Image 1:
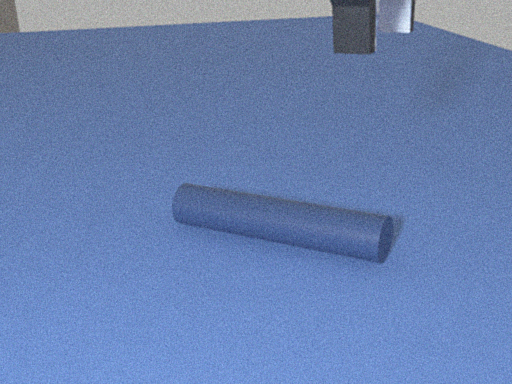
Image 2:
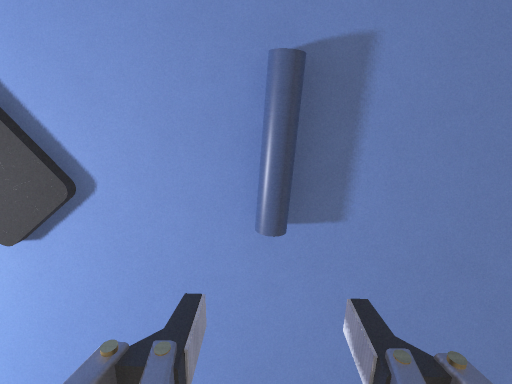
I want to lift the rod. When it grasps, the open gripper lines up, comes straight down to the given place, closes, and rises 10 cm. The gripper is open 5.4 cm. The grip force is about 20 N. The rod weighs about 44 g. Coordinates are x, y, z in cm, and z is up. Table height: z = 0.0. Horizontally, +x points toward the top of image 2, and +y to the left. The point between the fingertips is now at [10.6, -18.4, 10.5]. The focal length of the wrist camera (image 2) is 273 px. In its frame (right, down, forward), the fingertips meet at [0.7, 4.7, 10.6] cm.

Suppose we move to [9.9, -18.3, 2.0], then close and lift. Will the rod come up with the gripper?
No.
